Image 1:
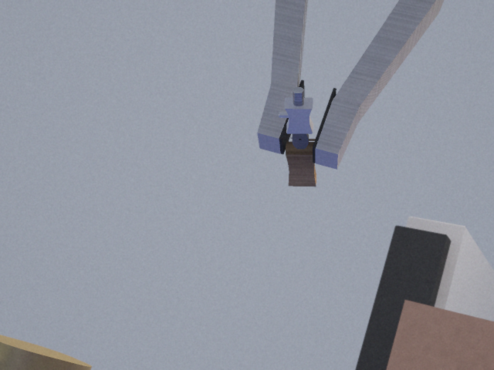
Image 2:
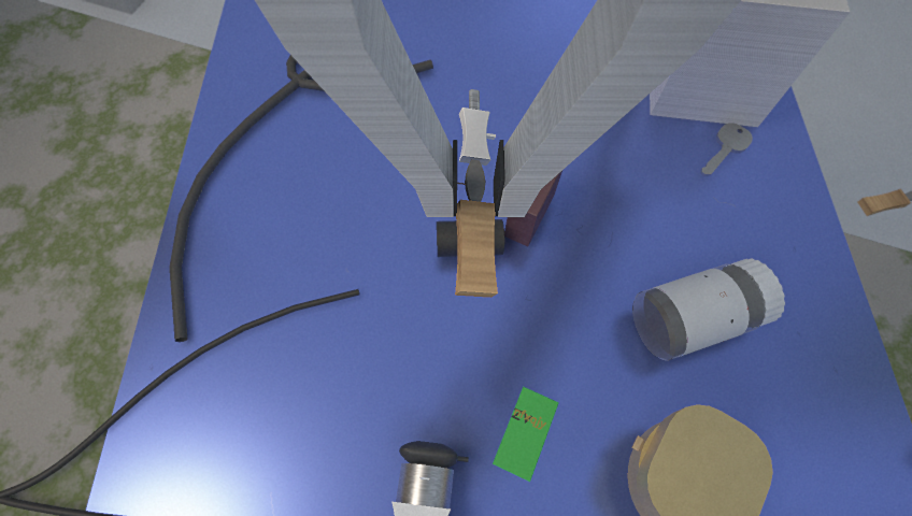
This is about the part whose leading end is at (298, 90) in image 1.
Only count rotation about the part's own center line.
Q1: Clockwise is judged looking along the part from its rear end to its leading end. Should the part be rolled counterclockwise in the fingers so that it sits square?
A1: Yes

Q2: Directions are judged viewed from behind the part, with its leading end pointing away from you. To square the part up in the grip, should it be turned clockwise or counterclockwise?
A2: Counterclockwise

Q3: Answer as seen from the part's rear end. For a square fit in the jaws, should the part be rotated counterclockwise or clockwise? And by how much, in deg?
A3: 16.0° counterclockwise

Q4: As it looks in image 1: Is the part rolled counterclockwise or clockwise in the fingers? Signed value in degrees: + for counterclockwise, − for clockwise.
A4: 16.0
